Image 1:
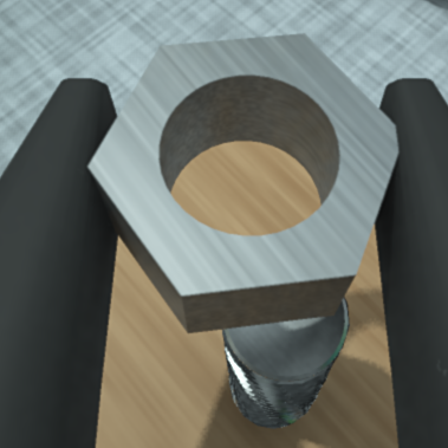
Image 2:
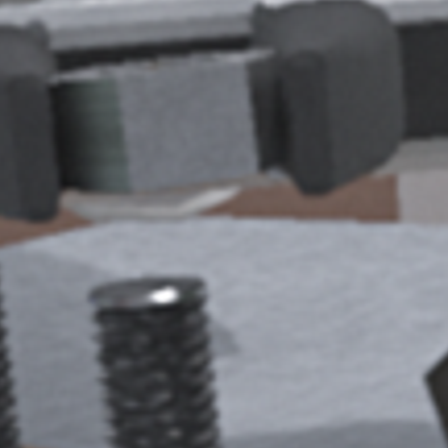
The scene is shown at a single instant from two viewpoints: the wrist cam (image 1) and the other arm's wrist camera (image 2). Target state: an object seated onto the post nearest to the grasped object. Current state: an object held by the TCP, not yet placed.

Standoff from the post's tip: 0.0145 m
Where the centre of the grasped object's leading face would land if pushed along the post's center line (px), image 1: (245, 253)
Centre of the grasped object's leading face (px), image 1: (245, 208)
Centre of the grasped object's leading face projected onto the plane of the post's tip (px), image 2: (188, 292)
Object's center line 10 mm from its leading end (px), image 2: (166, 95)
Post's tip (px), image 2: (147, 285)
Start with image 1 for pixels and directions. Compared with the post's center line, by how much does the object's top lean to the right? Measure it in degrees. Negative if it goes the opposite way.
1.9
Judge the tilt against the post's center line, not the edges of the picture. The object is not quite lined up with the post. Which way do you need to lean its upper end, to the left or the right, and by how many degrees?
To the left, 1.9°
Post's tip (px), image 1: (285, 314)
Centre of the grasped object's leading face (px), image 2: (177, 176)
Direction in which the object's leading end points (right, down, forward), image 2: [0.11, 0.98, 0.19]
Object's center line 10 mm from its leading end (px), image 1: (248, 167)
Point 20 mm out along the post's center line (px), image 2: (131, 130)
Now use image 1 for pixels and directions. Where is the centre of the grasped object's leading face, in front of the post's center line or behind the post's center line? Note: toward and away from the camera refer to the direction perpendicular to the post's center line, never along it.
Behind
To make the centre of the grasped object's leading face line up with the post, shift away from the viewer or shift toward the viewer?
Toward
